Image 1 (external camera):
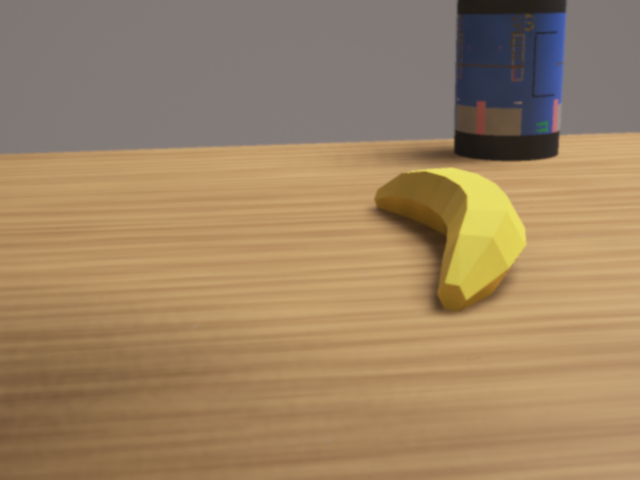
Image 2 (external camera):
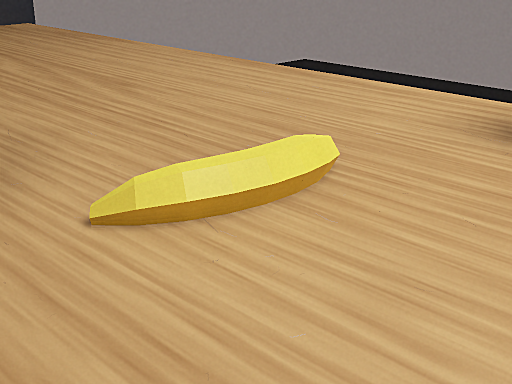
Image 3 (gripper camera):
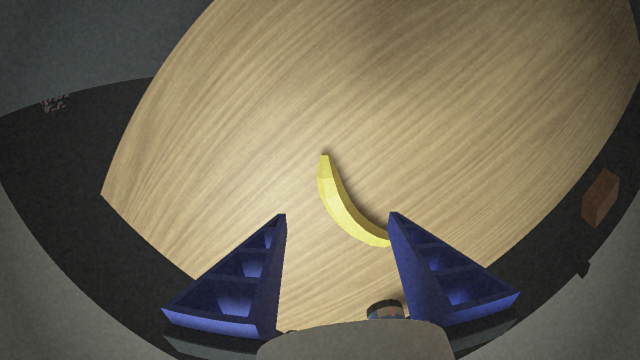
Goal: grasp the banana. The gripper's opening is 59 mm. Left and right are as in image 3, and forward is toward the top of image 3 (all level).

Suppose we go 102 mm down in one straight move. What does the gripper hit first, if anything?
Nothing
